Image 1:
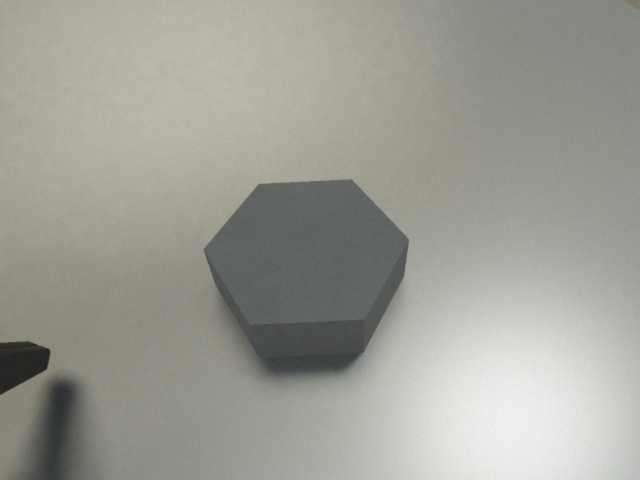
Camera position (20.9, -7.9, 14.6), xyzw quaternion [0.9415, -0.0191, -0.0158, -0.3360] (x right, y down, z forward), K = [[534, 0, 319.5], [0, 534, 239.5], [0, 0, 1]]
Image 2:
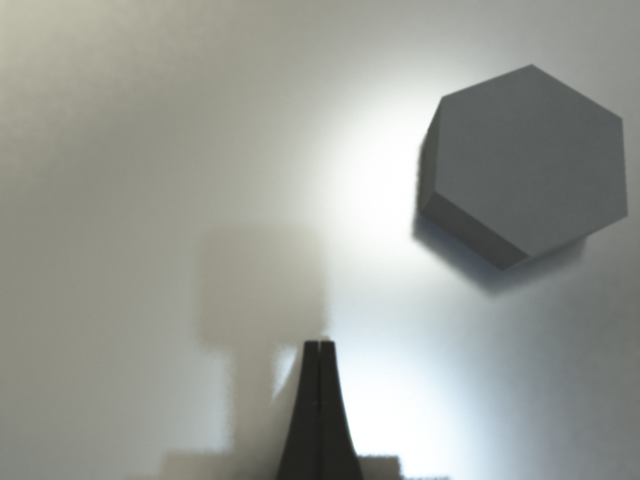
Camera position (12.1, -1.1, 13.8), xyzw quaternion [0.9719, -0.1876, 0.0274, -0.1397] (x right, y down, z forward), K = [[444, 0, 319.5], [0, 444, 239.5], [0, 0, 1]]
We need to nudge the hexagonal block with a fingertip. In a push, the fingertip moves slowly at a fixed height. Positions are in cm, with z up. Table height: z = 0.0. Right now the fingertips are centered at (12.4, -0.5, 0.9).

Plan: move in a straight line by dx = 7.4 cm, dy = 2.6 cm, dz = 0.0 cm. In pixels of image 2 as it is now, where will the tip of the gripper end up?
(507, 177)

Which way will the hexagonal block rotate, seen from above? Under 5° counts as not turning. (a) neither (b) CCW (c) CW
a

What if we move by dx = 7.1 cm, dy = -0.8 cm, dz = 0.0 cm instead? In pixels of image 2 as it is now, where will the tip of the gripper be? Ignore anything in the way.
(553, 280)

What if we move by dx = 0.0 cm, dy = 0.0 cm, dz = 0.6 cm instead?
(319, 346)
